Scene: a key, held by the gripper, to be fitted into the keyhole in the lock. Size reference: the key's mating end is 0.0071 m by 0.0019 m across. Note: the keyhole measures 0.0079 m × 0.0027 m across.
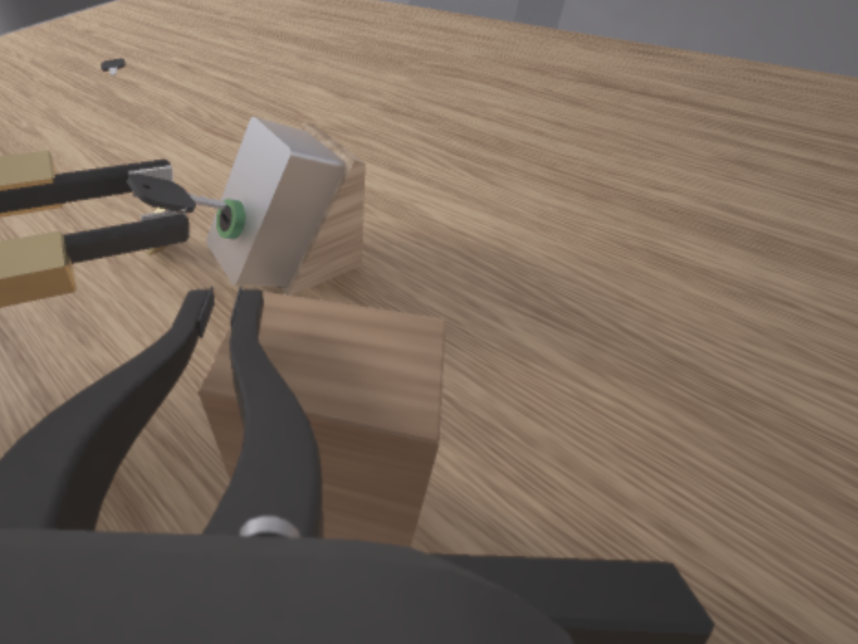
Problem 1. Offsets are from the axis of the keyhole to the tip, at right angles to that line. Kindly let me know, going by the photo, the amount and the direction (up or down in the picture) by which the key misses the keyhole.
Up, 6 mm
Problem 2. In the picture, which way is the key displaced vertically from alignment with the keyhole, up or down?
Up
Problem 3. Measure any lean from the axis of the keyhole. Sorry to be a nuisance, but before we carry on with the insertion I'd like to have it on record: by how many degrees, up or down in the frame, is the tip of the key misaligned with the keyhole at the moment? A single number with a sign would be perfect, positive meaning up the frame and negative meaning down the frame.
-2°
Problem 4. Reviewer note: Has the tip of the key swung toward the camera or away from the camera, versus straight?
The tip has swung 6° away from the camera.
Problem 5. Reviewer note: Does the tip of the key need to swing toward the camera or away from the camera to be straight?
The tip needs to swing 6° toward the camera.
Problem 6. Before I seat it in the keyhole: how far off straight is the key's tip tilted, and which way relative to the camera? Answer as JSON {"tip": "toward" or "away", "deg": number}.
{"tip": "away", "deg": 6}
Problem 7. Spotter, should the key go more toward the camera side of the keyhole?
No
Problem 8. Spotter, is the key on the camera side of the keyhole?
Yes
